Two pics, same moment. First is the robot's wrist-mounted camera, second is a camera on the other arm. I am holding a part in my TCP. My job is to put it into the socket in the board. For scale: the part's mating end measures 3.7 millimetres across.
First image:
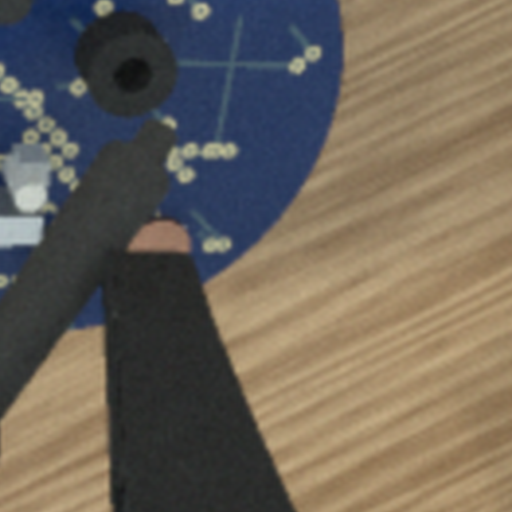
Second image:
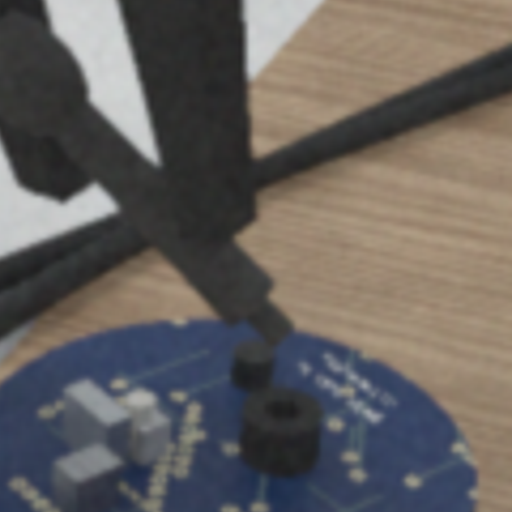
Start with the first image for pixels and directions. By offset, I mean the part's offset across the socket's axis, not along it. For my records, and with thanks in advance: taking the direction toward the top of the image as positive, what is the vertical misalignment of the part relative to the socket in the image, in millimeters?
-1.1 mm
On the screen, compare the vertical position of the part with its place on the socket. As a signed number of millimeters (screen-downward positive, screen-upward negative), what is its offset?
+1.1 mm
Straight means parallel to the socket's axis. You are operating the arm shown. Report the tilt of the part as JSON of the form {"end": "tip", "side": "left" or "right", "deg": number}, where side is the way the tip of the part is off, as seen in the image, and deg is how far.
{"end": "tip", "side": "right", "deg": 42}
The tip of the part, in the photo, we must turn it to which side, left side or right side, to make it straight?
left
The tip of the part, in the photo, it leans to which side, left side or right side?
right
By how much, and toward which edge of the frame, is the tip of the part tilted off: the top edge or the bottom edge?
21° toward the top edge
